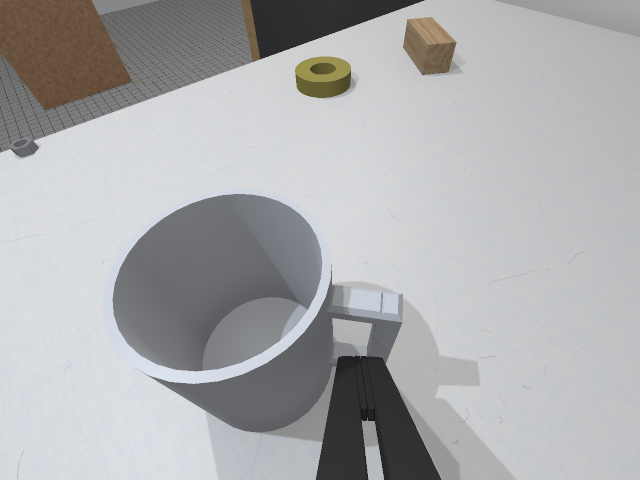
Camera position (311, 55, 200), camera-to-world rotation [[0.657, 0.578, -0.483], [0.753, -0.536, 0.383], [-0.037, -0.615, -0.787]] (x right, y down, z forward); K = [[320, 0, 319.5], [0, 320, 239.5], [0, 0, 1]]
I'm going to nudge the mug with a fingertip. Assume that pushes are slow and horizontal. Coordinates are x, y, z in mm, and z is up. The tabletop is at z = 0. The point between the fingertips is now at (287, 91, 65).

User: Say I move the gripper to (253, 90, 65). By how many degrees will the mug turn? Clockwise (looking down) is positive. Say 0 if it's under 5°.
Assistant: -13
